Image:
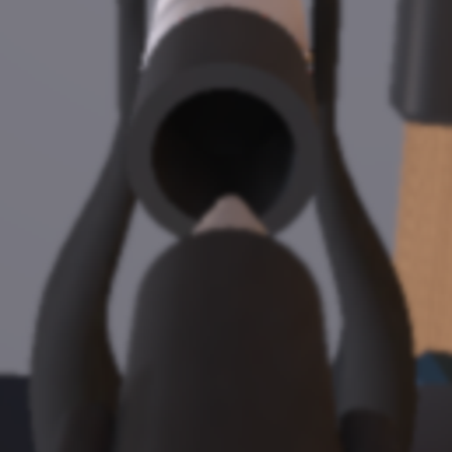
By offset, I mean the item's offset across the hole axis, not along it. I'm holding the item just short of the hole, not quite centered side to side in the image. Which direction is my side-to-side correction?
Leftward.
